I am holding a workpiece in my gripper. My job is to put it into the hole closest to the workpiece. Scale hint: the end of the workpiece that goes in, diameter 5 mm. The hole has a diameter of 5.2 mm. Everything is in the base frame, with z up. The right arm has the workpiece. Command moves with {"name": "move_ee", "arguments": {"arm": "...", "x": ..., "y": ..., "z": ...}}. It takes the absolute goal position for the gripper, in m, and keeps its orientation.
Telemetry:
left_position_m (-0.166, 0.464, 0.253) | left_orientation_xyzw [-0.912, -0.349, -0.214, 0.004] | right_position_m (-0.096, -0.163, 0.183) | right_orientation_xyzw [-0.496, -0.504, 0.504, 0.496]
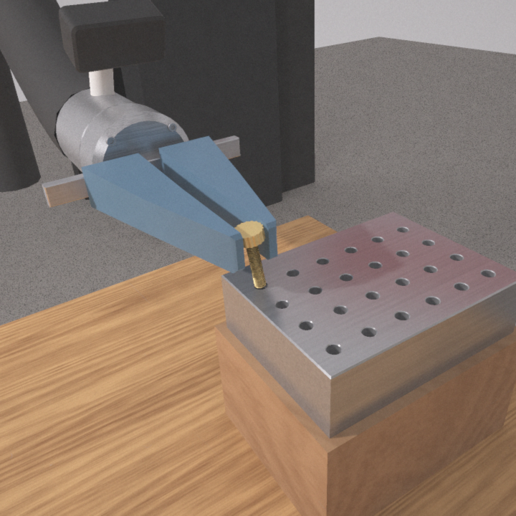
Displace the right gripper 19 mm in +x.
{"name": "move_ee", "arguments": {"arm": "right", "x": -0.077, "y": -0.163, "z": 0.183}}

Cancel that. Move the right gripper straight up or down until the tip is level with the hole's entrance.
{"name": "move_ee", "arguments": {"arm": "right", "x": -0.096, "y": -0.163, "z": 0.183}}
